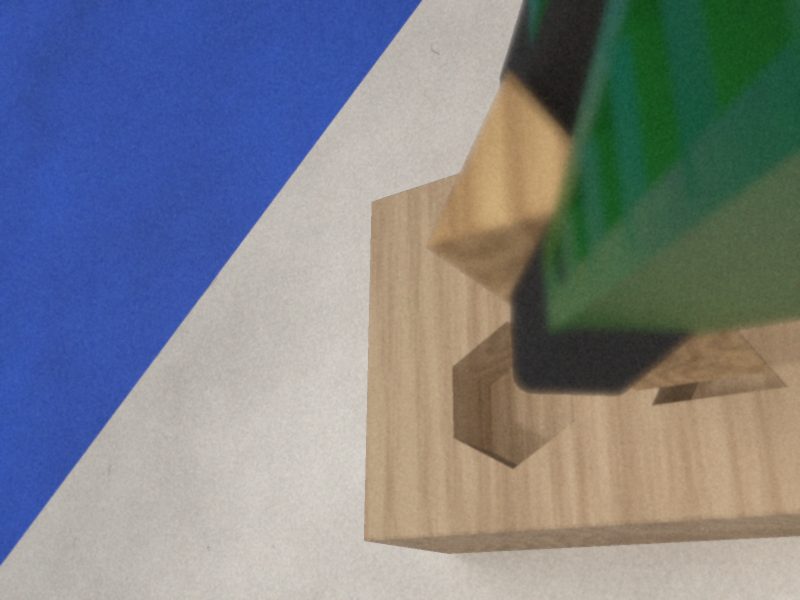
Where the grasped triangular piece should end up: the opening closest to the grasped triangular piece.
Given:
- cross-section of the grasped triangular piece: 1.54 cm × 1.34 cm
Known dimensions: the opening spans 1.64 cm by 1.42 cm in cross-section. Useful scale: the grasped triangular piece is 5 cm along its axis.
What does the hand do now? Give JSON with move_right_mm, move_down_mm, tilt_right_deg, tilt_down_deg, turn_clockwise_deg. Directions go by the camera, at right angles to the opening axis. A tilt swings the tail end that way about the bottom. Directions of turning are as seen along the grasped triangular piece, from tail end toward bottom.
{"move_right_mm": -0.1, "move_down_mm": -0.1, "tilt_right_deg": 0, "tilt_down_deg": 0, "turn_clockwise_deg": 0}
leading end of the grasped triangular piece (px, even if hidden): (697, 346)
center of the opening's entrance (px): (711, 360)
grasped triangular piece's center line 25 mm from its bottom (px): (626, 277)
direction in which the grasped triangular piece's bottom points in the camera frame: [0.55, 0.31, 0.77]
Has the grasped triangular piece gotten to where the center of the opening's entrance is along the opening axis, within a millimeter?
no
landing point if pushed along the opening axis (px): (712, 361)
